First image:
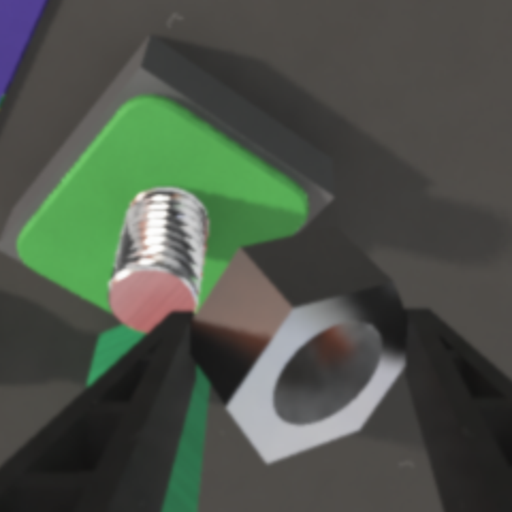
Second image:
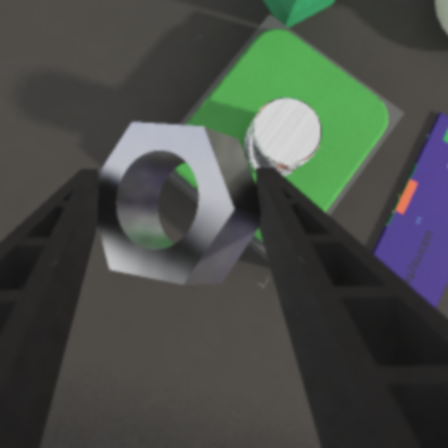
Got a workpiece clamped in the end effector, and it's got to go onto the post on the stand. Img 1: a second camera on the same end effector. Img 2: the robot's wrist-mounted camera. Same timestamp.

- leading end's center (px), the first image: (276, 311)
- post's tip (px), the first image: (152, 302)
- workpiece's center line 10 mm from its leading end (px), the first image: (306, 347)
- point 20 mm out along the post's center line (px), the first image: (139, 371)
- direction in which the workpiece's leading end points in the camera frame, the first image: [-0.51, -0.48, 0.71]
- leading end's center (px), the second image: (195, 205)
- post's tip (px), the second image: (288, 129)
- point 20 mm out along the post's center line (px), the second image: (300, 114)
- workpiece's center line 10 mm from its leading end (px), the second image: (173, 201)
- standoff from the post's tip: 28 mm
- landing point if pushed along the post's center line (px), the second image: (192, 213)
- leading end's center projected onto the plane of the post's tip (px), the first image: (278, 214)
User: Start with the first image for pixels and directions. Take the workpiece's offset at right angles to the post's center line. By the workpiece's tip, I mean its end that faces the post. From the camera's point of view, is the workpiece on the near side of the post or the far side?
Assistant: The near side.
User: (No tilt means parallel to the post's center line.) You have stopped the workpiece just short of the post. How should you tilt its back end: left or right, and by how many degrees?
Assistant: Left, 30°
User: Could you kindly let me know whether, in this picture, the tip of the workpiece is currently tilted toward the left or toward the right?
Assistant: The tip is tilted toward the left.
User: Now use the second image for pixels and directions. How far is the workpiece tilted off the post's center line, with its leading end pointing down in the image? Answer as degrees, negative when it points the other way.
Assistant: 0
